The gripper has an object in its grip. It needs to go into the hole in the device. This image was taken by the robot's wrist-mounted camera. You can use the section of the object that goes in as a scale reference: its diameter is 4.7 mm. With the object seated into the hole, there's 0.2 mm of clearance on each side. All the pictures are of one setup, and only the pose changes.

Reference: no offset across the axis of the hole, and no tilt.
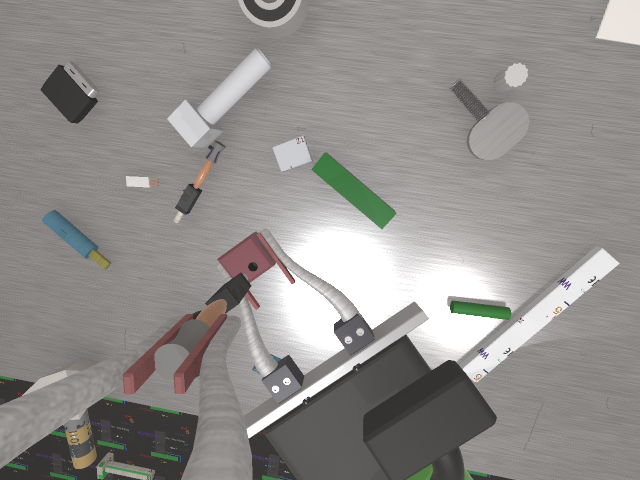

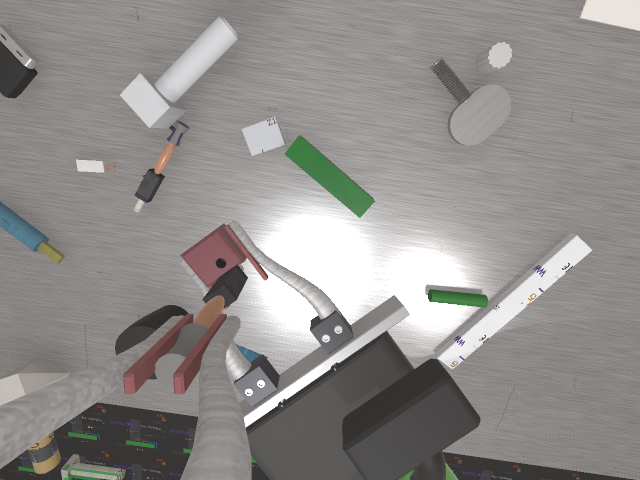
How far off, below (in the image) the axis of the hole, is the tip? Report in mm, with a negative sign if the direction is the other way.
0

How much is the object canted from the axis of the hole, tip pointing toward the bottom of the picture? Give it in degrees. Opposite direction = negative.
-2

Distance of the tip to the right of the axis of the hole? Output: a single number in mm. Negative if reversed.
10

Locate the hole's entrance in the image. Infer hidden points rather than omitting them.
(220, 263)

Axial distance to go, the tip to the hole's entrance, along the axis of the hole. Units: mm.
10 mm

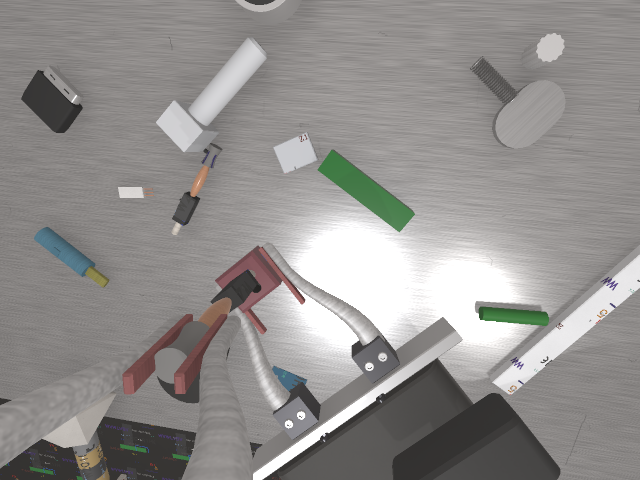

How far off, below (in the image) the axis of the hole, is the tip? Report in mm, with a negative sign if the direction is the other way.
-7

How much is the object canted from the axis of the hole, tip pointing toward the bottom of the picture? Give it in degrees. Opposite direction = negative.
-1

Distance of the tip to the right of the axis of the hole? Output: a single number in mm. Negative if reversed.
-2

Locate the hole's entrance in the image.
(255, 287)

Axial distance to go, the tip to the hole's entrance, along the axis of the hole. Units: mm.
0 mm

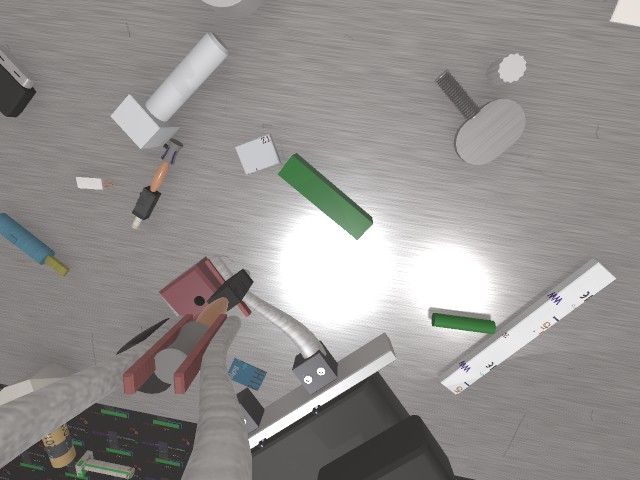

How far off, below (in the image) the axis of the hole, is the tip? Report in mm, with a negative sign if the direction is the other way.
-14

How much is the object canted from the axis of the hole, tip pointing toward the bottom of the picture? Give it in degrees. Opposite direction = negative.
3

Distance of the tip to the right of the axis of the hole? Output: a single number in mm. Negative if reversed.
23

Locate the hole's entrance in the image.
(199, 301)

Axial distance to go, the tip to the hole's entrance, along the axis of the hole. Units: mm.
0 mm

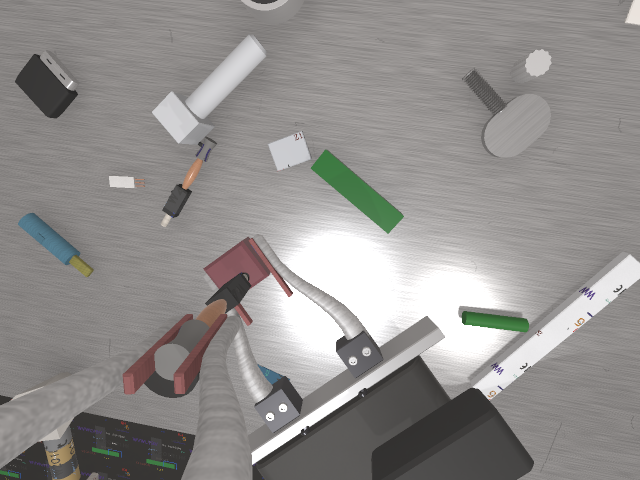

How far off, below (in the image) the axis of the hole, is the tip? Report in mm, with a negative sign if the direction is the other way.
0

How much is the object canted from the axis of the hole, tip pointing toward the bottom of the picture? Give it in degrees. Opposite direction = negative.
0

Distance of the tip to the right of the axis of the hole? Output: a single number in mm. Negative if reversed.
0

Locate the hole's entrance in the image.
(244, 277)

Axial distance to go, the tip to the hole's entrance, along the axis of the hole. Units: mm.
2 mm

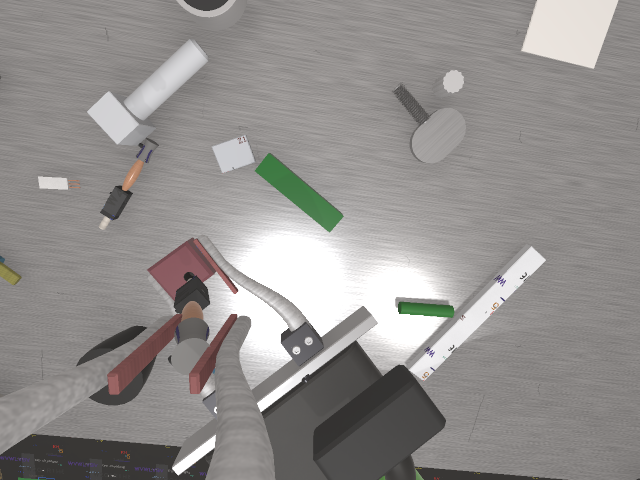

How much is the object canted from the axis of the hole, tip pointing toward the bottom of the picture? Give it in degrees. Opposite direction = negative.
1

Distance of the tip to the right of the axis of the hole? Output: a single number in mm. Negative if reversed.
4

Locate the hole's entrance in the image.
(189, 277)

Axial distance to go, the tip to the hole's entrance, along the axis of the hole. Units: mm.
11 mm

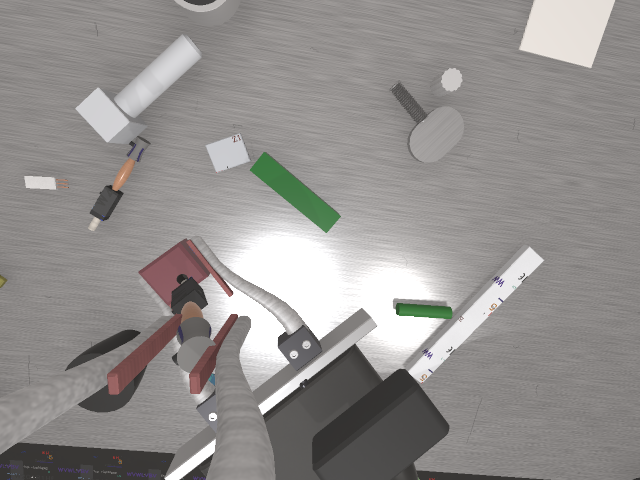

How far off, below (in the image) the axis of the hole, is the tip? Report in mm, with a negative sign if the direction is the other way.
1

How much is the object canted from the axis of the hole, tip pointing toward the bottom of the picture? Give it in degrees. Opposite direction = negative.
1

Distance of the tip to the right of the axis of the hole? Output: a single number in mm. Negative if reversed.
3

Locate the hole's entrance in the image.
(182, 279)

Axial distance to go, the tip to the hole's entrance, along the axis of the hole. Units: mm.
6 mm

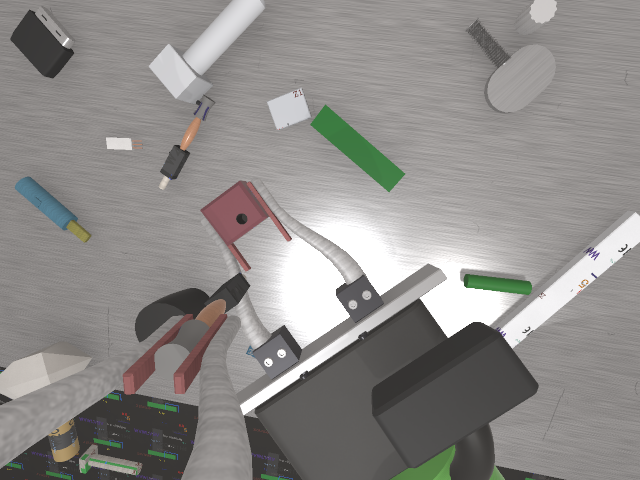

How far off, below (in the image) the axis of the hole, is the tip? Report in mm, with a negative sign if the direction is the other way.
28

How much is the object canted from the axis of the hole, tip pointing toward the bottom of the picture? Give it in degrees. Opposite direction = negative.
0

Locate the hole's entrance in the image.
(241, 218)

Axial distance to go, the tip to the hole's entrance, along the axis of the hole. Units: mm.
Hard to tell when looking along the axis: roughly 0 to 7 mm. A side view would help.
